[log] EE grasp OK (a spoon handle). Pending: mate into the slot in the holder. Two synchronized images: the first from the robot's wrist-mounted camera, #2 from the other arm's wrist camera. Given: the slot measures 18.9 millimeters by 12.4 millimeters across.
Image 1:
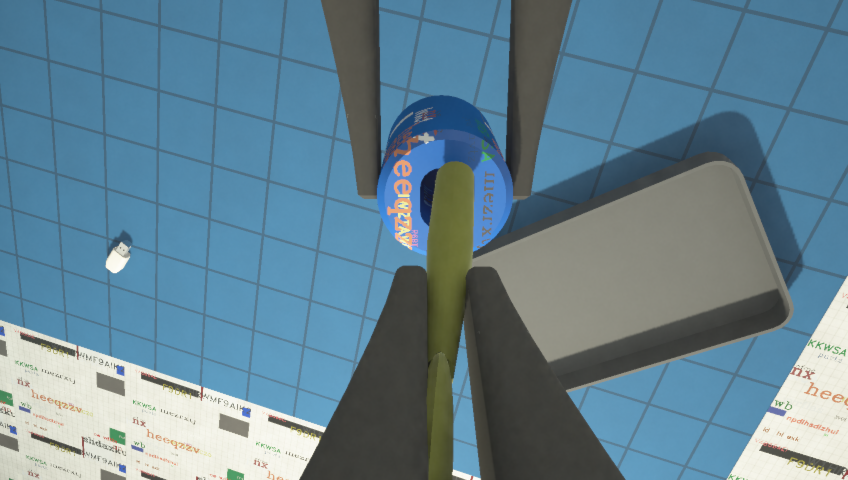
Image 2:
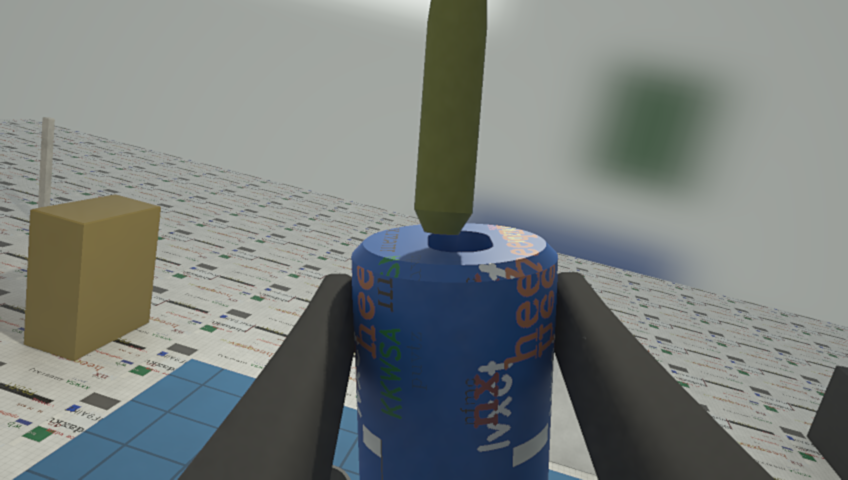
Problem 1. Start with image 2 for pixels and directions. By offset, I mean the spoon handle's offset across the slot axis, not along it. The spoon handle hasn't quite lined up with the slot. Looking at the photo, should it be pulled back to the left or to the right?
It should be pulled back to the right.
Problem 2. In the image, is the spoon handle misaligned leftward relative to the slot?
Yes
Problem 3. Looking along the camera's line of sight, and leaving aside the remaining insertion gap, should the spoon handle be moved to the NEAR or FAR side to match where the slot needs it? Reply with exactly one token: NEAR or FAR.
FAR
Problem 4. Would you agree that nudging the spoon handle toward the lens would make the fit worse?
Yes
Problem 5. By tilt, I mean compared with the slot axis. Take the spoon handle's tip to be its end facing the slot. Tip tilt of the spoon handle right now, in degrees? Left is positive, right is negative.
+4°
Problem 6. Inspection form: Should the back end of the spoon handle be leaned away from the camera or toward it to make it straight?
The back end should be leaned 9° toward the camera.
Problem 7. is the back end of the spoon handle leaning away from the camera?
yes
